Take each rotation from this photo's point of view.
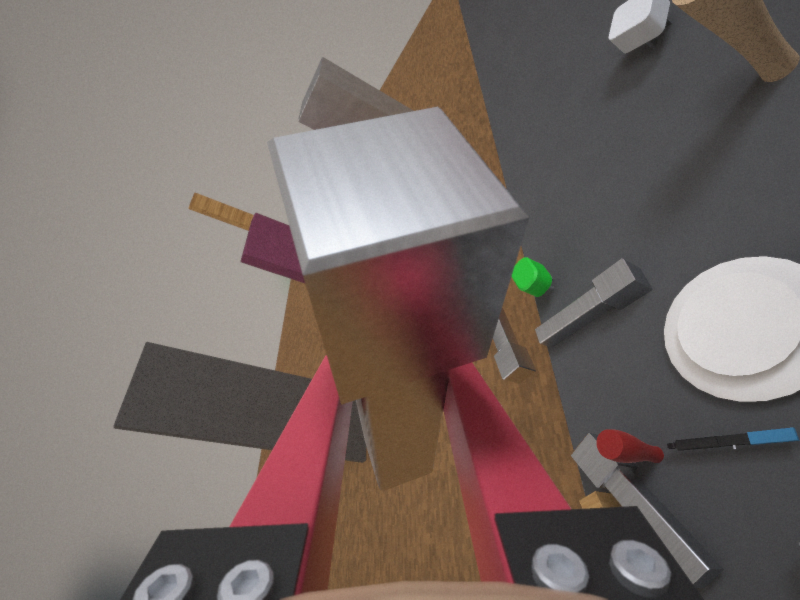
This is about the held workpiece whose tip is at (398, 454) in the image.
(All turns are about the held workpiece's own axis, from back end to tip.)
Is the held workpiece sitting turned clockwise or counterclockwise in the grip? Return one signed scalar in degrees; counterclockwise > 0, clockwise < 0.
17
